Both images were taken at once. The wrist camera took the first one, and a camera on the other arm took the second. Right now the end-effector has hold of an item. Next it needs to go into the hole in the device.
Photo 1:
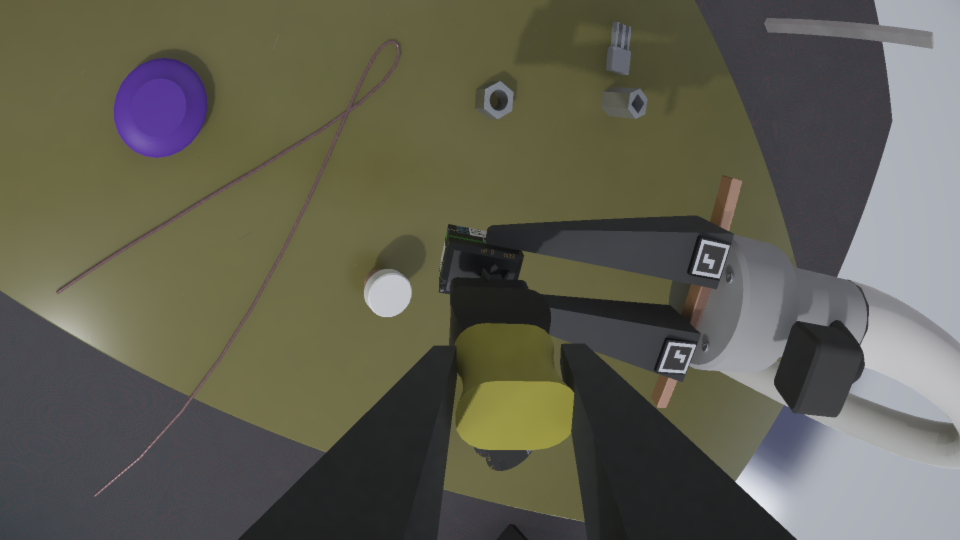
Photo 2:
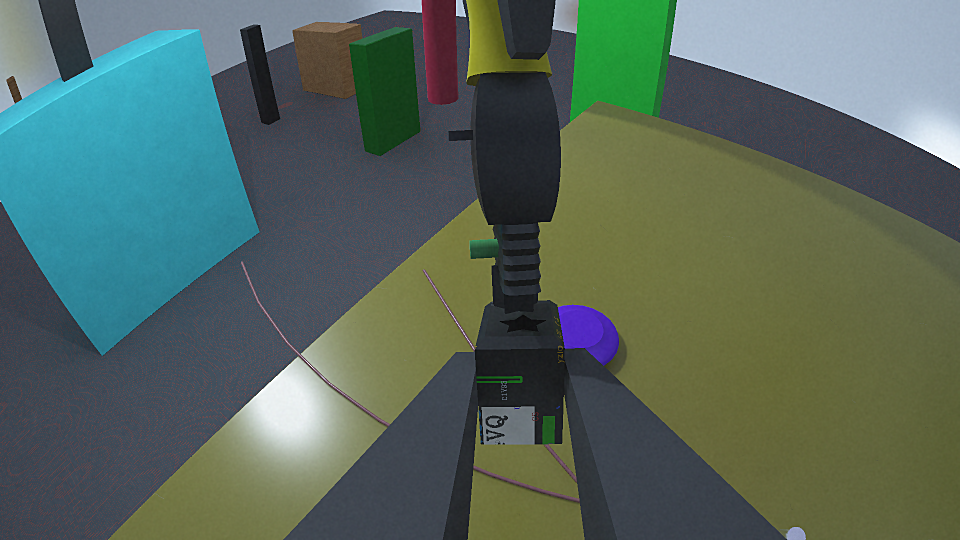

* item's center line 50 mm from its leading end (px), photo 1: (501, 344)
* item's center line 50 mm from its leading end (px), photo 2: (508, 105)

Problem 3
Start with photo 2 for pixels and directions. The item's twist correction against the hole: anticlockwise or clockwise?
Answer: The twist correction is clockwise.
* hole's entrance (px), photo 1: (494, 276)
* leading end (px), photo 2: (516, 306)
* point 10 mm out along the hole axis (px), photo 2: (521, 286)
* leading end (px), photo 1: (486, 282)

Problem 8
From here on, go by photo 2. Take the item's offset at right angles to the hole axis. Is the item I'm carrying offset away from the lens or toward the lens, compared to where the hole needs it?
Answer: It's offset away from the lens.

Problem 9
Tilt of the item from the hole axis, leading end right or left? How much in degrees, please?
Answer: 0 degrees

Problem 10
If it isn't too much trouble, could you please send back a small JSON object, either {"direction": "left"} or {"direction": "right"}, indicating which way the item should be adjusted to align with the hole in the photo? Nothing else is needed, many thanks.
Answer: {"direction": "right"}

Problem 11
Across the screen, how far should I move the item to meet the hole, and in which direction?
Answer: 1 mm to the right
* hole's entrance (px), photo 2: (522, 323)
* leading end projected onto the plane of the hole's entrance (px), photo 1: (486, 279)
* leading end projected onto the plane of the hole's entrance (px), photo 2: (517, 319)
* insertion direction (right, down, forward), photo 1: [-0.08, -0.34, 0.94]

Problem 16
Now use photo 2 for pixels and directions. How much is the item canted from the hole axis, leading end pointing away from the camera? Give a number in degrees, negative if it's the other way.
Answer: -1

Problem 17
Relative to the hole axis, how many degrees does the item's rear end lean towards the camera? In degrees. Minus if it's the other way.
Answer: -1
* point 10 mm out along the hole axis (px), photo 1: (497, 286)
